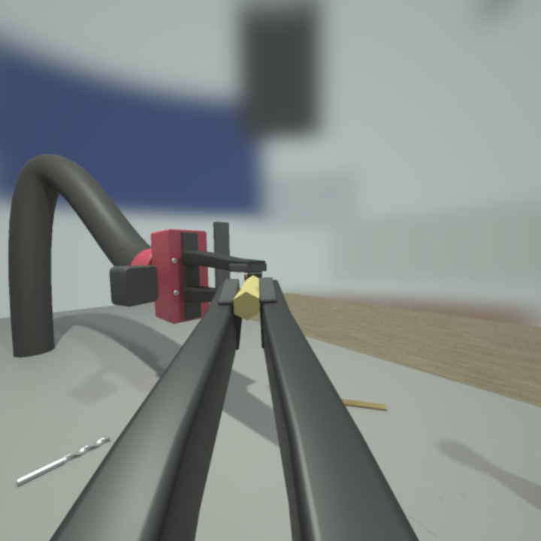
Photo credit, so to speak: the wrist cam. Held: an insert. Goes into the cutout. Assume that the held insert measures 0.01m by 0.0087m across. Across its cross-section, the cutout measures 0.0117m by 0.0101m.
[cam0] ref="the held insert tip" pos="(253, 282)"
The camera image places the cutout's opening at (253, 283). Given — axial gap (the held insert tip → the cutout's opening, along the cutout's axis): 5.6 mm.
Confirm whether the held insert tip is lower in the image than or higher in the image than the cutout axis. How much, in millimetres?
1.0 mm higher

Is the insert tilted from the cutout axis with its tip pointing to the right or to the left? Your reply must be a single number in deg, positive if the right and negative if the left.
0

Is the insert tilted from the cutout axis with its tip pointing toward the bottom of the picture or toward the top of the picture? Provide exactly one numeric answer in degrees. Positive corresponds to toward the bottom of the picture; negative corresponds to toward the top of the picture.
0
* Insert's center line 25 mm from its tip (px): (252, 286)
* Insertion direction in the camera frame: [-0.01, -0.06, 1.00]
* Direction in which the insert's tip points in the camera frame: [-0.01, -0.06, 1.00]
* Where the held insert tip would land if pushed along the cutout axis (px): (253, 282)
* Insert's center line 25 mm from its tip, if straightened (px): (252, 286)
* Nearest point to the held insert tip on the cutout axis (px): (253, 284)
